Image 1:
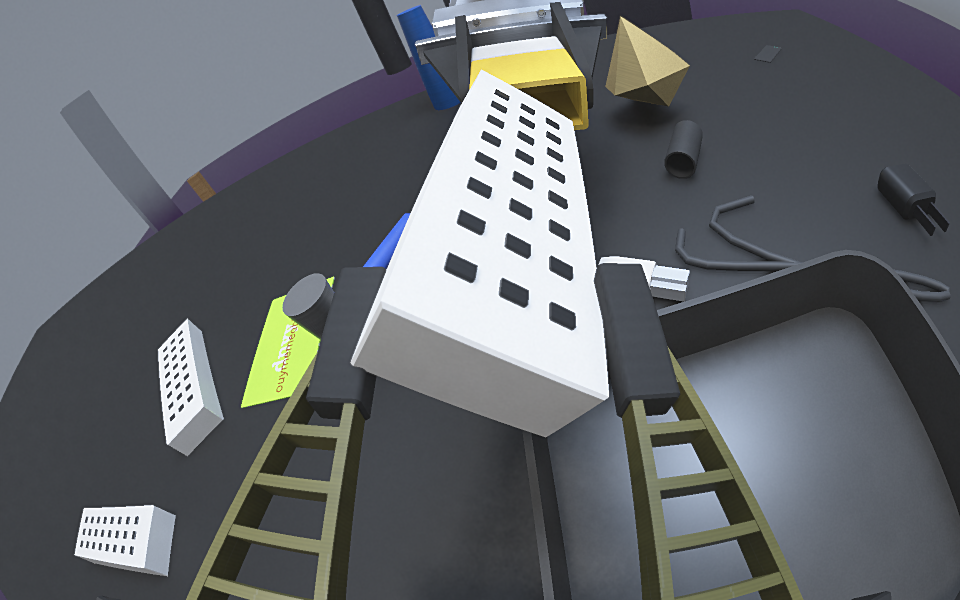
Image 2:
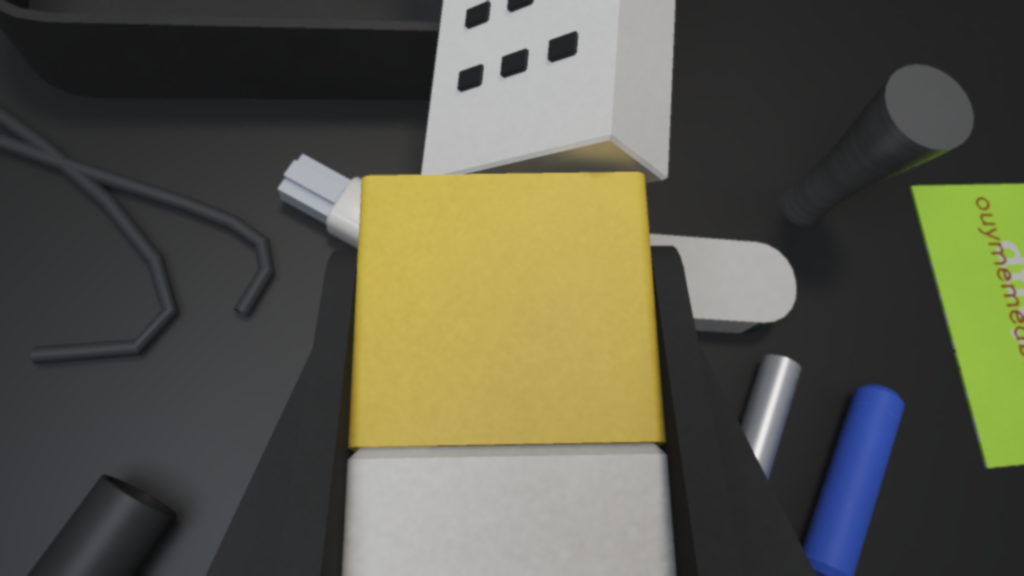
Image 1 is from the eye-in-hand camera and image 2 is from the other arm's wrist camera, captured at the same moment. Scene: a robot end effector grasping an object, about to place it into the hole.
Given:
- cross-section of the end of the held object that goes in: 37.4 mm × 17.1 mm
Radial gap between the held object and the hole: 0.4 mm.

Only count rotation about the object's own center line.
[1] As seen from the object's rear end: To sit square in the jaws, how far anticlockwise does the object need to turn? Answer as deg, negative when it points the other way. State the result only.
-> 30
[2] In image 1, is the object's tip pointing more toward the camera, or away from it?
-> Away
